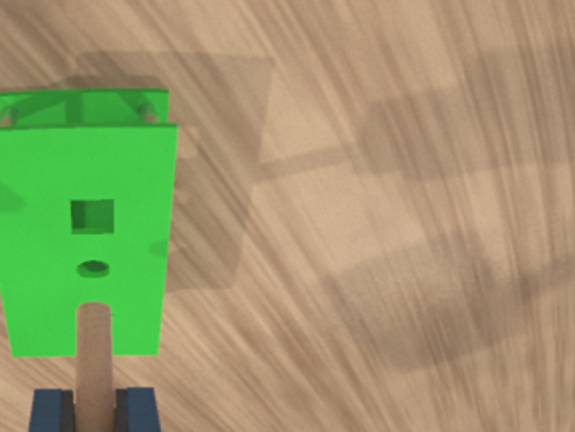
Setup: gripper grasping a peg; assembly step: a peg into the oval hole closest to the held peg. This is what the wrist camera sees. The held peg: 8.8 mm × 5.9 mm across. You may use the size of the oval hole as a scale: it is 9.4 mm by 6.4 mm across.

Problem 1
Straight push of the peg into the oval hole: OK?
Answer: Yes. It's lined up and straight, so guide it straight in.
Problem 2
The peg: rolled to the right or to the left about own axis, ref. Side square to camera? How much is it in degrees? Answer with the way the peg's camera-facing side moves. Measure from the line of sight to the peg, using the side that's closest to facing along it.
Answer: 1° left
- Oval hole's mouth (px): (93, 269)
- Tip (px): (93, 309)
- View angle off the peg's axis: 45°
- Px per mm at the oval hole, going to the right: 3.7
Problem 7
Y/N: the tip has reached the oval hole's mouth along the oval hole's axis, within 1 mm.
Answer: No
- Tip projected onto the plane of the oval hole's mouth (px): (93, 269)
